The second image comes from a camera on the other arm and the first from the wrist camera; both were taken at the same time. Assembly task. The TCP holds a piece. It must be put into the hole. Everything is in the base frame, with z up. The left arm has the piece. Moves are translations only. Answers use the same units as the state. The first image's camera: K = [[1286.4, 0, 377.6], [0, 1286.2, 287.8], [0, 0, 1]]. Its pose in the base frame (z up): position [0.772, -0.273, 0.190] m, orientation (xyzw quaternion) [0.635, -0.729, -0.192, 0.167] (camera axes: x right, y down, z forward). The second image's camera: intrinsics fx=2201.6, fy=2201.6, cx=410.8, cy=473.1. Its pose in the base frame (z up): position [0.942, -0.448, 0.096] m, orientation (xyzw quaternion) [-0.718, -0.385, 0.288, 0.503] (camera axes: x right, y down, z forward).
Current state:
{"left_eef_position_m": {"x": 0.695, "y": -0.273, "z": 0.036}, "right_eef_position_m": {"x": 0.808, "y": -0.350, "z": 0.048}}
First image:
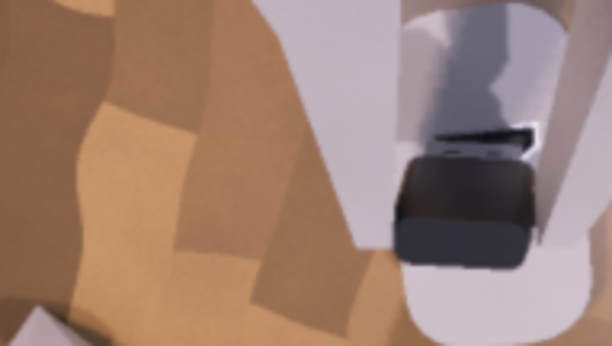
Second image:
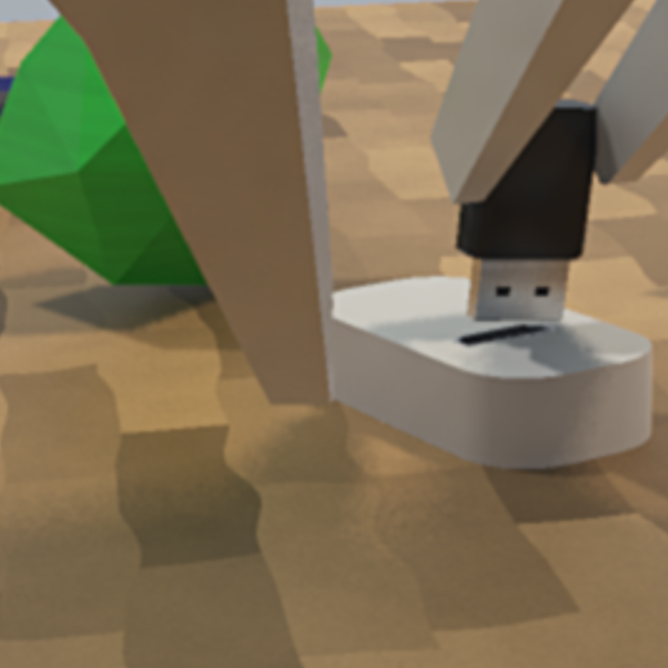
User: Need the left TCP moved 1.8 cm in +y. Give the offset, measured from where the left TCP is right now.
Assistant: {"x": 0.000, "y": 0.018, "z": 0.000}
